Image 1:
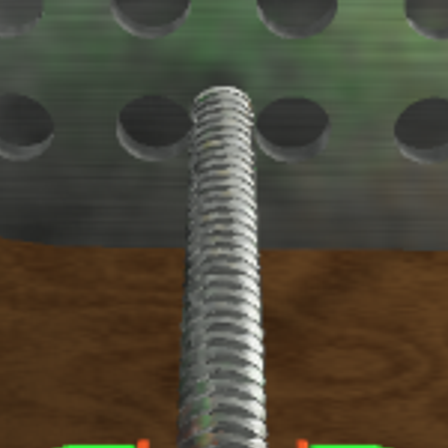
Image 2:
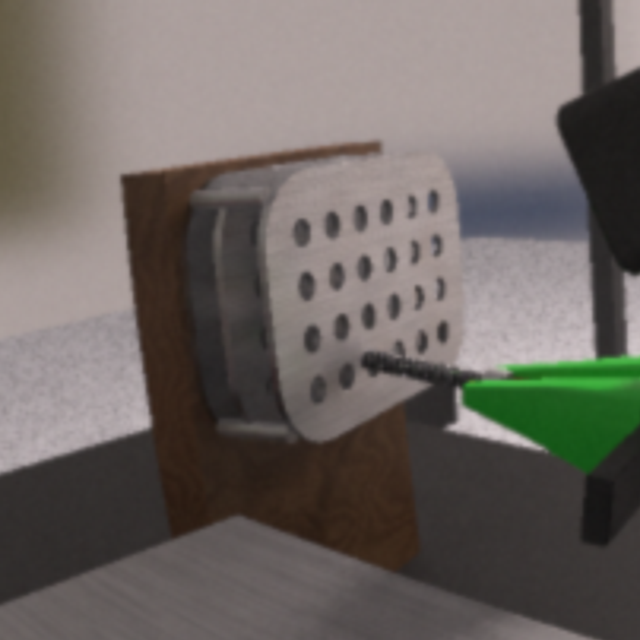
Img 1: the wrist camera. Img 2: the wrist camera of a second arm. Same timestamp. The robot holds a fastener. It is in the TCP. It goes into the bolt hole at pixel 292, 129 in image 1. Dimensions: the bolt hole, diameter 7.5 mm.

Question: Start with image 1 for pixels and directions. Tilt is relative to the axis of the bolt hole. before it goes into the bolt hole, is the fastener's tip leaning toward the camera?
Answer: yes
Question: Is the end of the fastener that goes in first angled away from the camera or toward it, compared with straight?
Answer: toward
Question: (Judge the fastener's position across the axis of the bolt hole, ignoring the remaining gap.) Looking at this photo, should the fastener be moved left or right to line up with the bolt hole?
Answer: It should be moved right.
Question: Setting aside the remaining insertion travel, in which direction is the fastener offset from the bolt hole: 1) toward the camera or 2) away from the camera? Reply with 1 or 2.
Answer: 1
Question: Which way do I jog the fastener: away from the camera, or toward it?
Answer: away
